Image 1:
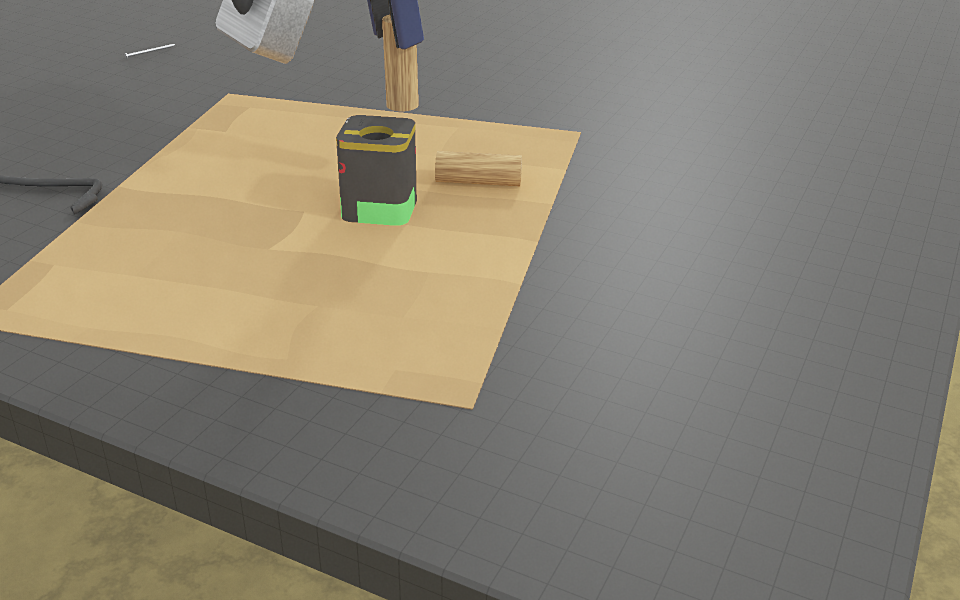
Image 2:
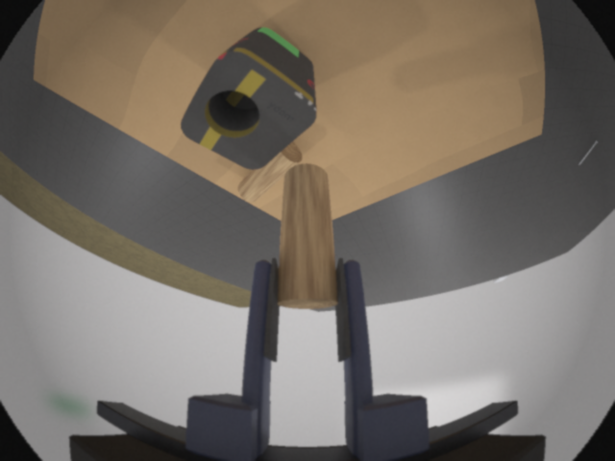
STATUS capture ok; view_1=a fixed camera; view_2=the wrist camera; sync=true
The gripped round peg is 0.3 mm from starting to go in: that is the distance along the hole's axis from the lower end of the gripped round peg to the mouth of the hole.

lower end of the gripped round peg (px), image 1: x=402, y=105
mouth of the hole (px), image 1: x=376, y=132
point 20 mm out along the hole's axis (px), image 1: x=374, y=99
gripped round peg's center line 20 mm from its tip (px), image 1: x=401, y=73
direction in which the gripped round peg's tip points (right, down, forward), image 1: [0.00, 0.84, 0.54]
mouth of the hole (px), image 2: x=231, y=115
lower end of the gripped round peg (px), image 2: x=306, y=179
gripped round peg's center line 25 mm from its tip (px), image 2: x=306, y=229
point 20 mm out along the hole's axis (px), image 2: x=214, y=153
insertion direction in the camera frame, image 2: [0.00, -0.87, 0.49]
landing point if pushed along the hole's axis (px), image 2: x=306, y=179
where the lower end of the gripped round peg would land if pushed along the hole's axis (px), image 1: x=402, y=105
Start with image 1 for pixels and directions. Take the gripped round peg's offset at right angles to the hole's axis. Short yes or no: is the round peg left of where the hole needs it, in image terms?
No
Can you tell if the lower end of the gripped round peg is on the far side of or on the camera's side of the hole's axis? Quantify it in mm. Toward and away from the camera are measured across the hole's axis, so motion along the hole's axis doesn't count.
38.7 mm to the far side
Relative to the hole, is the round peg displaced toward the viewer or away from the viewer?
Away from the viewer
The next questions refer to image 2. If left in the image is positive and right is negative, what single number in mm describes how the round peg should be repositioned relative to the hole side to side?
+32.1 mm
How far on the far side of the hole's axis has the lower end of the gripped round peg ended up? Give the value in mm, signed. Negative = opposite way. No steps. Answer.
+26.7
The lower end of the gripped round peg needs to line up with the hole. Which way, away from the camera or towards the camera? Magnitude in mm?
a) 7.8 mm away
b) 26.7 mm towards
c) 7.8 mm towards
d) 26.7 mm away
b
